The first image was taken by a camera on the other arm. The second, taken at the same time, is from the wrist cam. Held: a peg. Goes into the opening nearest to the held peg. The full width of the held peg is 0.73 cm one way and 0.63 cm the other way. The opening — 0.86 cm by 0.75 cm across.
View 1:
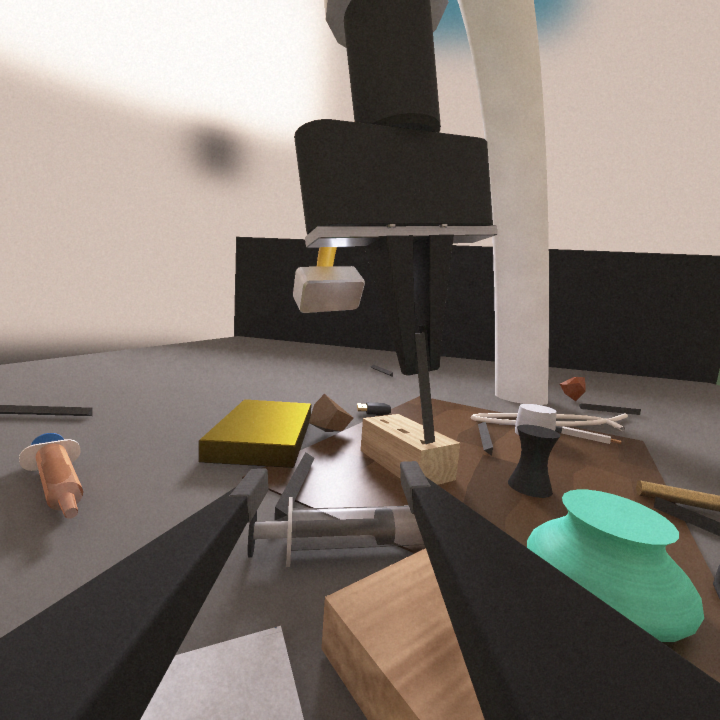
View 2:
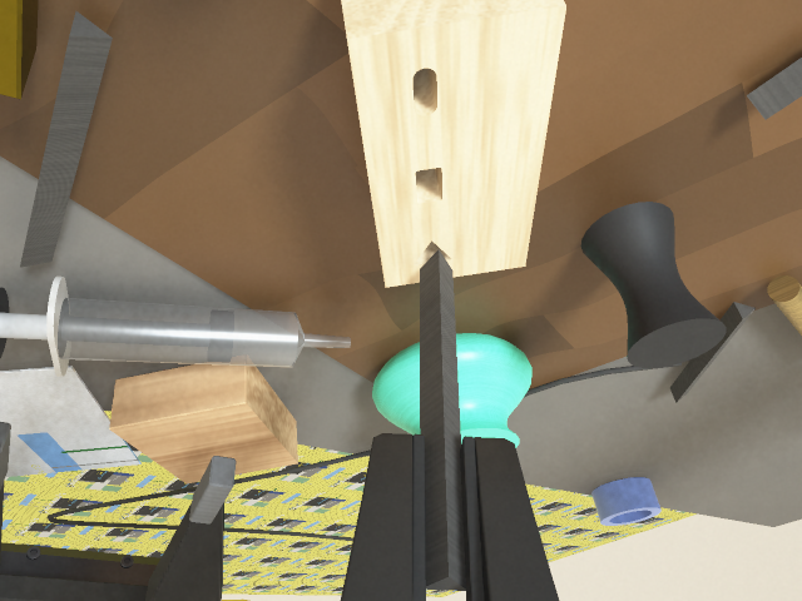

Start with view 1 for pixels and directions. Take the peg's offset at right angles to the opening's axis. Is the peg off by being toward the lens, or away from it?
Toward the lens, 1 mm.
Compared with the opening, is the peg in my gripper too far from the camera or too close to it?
It's too close to the camera.
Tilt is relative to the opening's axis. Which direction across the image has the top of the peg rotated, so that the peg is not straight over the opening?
Left
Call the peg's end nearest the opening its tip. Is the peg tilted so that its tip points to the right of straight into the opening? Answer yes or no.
yes
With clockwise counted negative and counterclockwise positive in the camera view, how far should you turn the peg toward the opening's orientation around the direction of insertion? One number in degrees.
+7°
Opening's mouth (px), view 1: [424, 442]
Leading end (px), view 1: [428, 442]
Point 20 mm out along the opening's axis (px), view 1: [428, 410]
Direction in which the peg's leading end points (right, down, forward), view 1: [0.11, 0.99, 0.12]
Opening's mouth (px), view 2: [432, 255]
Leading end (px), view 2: [437, 263]
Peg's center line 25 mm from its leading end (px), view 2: [439, 356]
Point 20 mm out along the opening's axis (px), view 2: [448, 333]
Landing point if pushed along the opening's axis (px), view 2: [436, 260]
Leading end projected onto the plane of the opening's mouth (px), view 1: [428, 443]
